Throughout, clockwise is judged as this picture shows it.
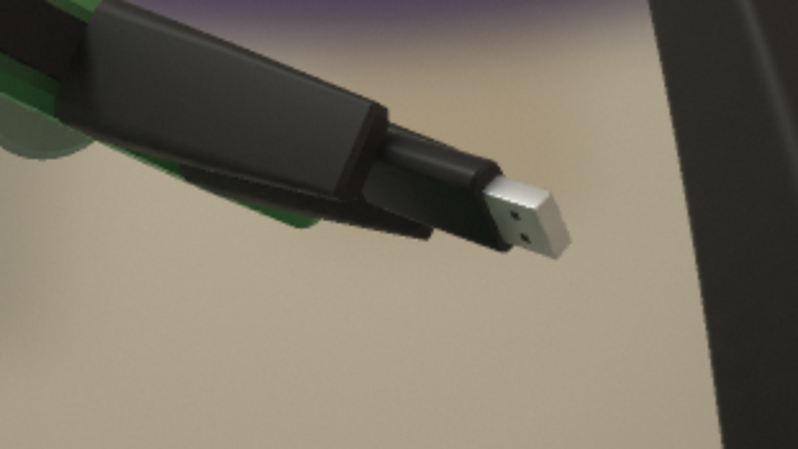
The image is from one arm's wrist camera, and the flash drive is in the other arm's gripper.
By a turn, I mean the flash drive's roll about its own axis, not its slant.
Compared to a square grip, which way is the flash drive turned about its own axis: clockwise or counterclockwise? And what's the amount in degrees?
Clockwise, 28 deg
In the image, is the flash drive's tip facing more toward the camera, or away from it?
Toward
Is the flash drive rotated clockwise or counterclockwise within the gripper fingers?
Clockwise
